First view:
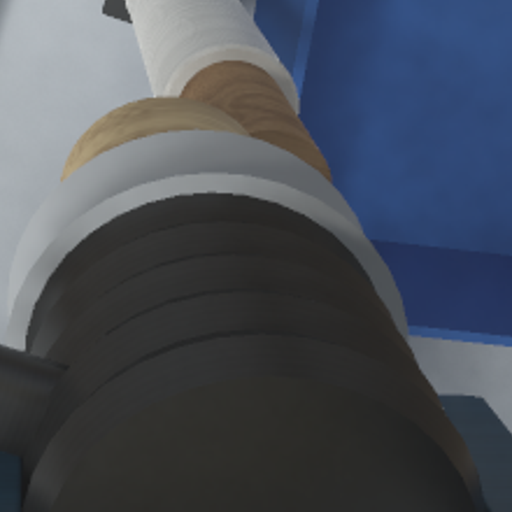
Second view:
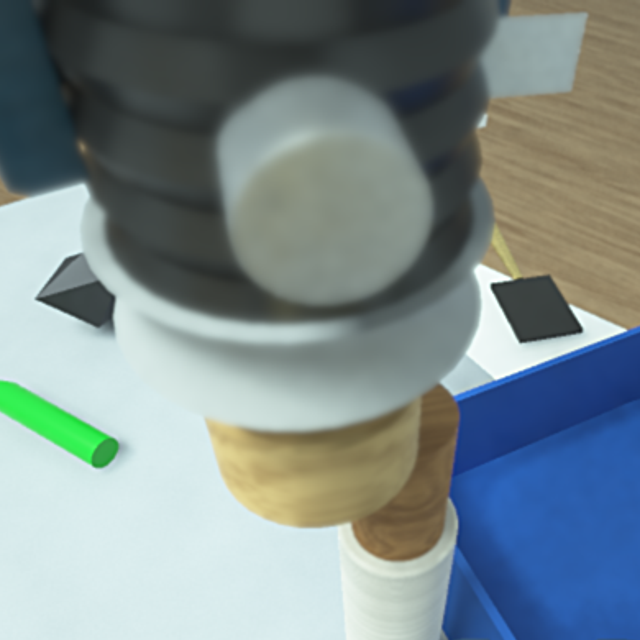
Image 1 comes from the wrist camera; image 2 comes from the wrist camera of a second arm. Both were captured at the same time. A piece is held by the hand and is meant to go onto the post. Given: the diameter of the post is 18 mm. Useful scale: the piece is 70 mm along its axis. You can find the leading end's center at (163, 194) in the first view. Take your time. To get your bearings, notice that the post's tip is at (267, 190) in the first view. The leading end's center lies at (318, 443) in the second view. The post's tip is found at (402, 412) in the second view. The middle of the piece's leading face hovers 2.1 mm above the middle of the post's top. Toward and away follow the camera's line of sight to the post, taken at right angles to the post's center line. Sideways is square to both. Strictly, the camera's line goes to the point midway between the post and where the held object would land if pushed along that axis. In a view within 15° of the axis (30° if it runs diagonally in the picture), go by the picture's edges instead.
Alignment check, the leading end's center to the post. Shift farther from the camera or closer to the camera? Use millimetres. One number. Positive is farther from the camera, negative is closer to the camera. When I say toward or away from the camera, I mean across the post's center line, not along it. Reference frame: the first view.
5.4
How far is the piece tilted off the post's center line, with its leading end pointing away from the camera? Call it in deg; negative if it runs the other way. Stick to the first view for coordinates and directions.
0
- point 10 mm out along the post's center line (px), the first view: (282, 222)
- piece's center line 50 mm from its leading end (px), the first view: (220, 416)
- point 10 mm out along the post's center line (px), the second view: (404, 368)
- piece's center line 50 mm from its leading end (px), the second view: (285, 114)
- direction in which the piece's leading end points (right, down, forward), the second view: [-0.05, 0.67, 0.74]
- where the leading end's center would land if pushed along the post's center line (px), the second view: (319, 452)
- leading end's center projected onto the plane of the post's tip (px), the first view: (162, 188)
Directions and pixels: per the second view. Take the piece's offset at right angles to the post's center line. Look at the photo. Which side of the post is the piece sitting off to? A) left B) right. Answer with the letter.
A
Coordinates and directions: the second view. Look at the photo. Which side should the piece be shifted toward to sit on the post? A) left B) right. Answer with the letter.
B
